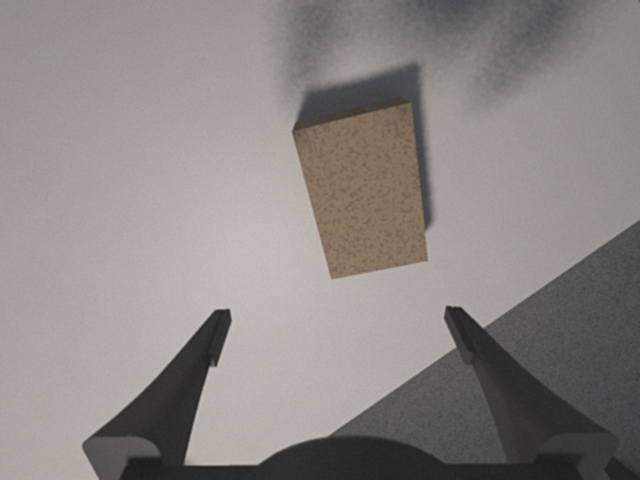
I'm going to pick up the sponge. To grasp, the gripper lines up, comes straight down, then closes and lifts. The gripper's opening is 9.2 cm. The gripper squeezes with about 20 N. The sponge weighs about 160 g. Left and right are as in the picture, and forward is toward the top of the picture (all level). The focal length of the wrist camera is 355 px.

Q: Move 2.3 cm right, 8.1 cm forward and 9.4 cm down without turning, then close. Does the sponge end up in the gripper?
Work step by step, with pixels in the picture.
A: Open fingertips: (292, 91) and (456, 88)
Their height above the table: 2.1 cm
Way in: clear.
Between the pads: nothing. They close 0.2 cm to the side of it.
Answer: No.

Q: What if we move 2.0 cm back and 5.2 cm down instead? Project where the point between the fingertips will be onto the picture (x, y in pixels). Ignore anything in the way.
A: (333, 281)

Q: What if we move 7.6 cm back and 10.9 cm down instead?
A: (329, 299)

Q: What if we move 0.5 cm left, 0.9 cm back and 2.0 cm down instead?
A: (326, 301)

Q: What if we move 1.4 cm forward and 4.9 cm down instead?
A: (334, 232)
